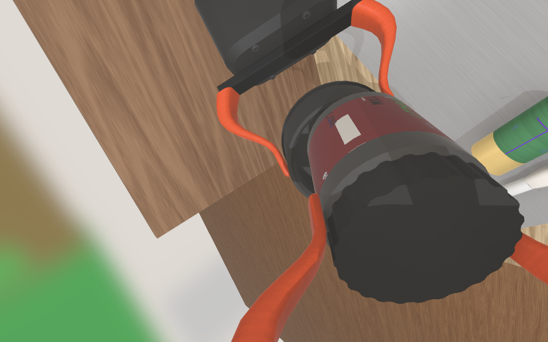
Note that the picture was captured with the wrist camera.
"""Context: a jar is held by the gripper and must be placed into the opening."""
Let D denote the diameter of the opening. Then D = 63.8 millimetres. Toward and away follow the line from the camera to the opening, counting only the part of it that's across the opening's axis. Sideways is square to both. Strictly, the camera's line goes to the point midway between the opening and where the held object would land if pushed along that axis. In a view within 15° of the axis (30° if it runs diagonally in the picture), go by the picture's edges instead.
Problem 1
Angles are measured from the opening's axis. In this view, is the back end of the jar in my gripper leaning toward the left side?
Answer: Yes
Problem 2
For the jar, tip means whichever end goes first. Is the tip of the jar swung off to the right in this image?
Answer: Yes.
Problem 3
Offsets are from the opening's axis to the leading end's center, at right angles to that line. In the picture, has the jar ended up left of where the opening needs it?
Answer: No
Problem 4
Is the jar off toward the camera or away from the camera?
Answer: toward the camera
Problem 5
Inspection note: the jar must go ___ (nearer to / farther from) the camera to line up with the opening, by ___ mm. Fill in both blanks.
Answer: Farther from, 10.5 mm
